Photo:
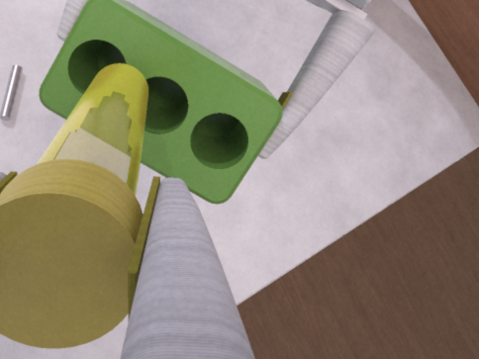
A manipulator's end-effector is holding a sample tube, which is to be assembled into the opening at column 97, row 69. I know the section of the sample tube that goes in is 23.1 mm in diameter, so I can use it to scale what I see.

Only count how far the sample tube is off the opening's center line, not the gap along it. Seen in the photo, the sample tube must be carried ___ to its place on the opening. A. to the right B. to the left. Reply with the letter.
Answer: B

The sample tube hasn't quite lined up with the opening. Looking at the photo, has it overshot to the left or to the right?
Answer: It has overshot to the right.

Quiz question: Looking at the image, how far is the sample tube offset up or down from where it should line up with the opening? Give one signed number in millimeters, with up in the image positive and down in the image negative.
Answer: -7.9 mm

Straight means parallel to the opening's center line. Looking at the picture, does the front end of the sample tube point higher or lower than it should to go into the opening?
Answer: higher

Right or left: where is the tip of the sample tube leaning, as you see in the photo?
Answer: left
